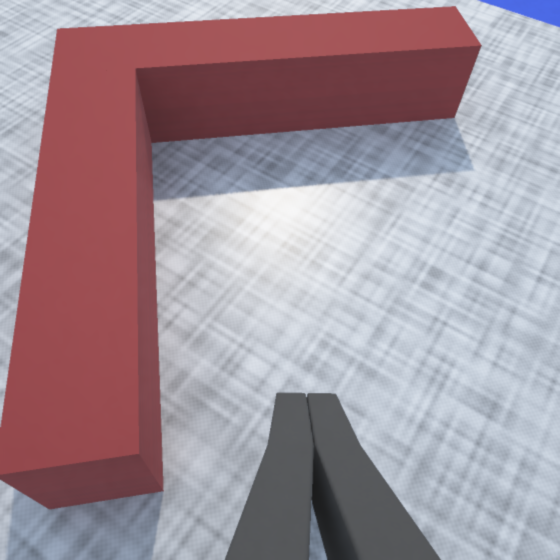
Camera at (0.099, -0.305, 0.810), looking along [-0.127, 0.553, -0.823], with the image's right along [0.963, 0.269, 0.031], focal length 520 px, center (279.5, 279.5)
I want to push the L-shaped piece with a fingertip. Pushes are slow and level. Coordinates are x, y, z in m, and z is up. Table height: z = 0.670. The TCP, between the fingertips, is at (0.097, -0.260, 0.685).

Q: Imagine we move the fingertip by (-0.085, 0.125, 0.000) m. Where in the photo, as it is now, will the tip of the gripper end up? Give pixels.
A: (175, 69)

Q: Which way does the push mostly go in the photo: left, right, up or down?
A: up

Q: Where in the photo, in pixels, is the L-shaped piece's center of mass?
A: (203, 145)

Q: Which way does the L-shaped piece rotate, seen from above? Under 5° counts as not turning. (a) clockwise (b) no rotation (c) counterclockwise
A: b
